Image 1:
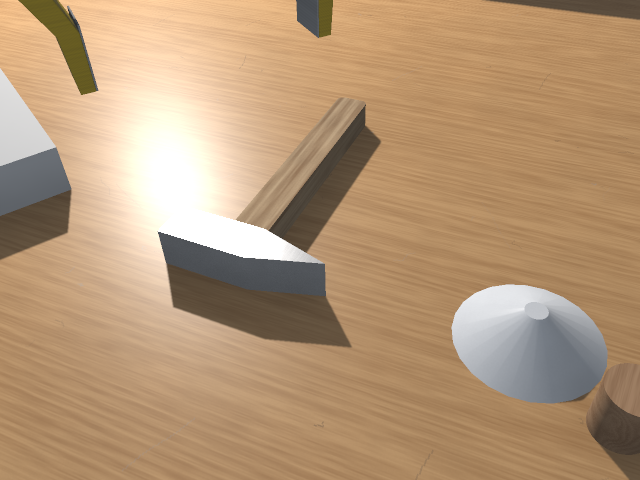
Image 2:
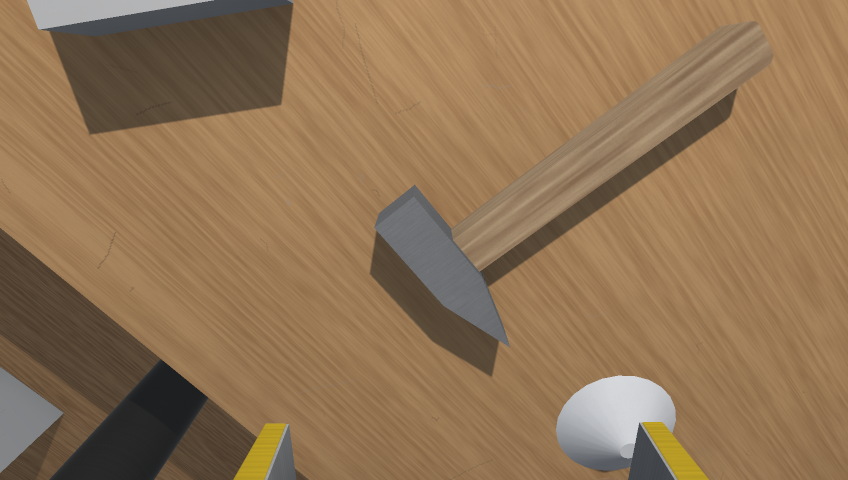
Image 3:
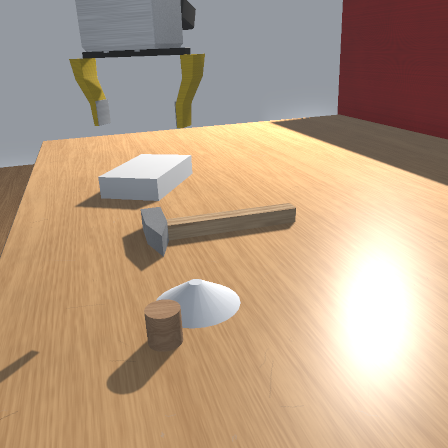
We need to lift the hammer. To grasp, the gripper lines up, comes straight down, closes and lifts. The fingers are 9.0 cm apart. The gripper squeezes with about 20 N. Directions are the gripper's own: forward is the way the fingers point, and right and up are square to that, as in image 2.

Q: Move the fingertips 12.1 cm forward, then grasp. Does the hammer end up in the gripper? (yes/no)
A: yes
